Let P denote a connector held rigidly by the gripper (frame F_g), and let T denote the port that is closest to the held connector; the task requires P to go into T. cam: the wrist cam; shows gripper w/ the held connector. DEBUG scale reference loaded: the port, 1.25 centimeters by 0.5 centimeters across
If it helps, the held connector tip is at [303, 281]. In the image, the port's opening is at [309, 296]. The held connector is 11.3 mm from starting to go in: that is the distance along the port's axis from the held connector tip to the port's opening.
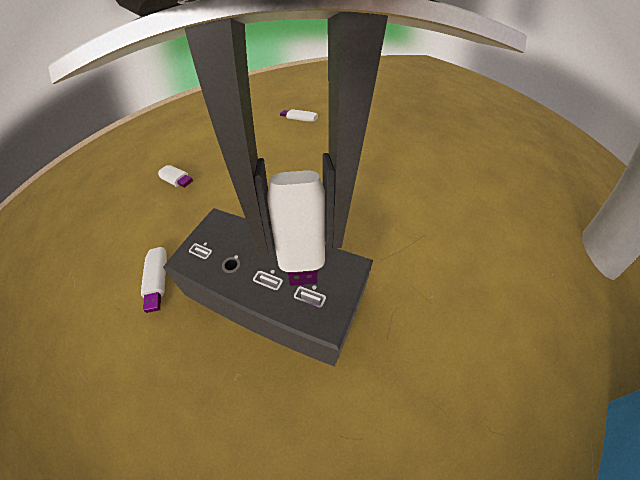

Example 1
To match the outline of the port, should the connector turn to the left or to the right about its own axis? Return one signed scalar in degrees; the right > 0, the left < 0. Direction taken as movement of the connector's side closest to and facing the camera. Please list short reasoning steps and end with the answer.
Across its lower end, its midline runs from [289, 282] to [317, 279]
Matched to the port, that would run from [290, 276] to [316, 285]
So it's rolled about 29° to the right
Answer: -29

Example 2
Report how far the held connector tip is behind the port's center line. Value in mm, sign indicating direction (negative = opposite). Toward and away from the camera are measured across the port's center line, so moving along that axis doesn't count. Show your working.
Lower end at [303, 281], port at [309, 296]
Gap along the axis ≈ 11.3 mm
Pushed straight in, it lands at [304, 293]
Its miss has a component of 3.9 px away from the viewer
Scale that way ≈ 1.89 px/mm
Offset = 3.9 / 1.89 = 2.1 mm
Answer: 2.1

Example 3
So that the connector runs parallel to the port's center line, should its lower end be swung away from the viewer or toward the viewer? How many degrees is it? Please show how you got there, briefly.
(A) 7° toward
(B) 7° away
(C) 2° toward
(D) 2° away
If it were straight, the connector would be seen about 31° from end-on
It's seen about 38° from end-on
Its rear end leans 38 - 31 = 7° away from the viewer, so its lower end points toward the viewer
Answer: B
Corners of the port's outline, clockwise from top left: [299, 288], [324, 297], [320, 306], [295, 296]
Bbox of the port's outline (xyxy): [295, 288, 324, 306]
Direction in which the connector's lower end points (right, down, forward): [0.01, 0.72, 0.69]
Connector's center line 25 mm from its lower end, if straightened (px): [299, 244]
